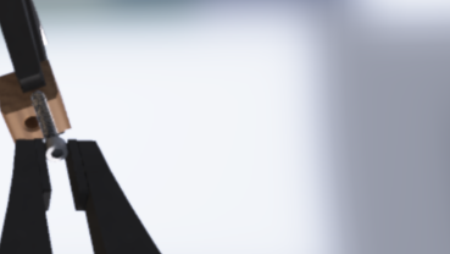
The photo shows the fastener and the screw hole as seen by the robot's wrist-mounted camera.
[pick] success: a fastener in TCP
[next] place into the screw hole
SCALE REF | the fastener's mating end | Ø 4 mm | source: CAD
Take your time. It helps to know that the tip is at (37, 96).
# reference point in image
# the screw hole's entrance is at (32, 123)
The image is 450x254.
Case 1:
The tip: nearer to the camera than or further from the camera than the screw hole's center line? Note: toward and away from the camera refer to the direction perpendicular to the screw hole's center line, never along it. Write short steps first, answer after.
Tip at (37, 96), screw hole at (32, 123)
Gap along the axis ≈ 0.2 mm
Pushed straight in, it lands at (37, 95)
Its miss has a component of 26.3 px nearer to the camera
Scale that way ≈ 2.74 px/mm
Offset = 26.3 / 2.74 = 9.6 mm
Answer: Nearer
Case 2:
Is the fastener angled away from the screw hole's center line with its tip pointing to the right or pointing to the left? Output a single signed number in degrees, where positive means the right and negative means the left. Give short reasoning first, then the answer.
Tip at (37, 96)
20 mm back along its center line: (52, 140)
If it were straight, that would be at (48, 142)
The difference has a component of 3.9 px to the right
At about 3.9 px/mm, that's 3.9 / 3.9 = 1.0 mm
Its rear end leans asin(1.0 / 20) = 3° that way, so its tip points to the left
Answer: -3
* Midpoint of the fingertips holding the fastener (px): (53, 147)
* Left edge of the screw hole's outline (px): (24, 125)
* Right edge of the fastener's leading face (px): (44, 94)
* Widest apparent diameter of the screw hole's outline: 16 px
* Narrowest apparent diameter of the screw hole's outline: 12 px
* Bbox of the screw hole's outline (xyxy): [24, 117, 40, 130]
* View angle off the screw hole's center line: 40°
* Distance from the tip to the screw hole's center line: 10.1 mm
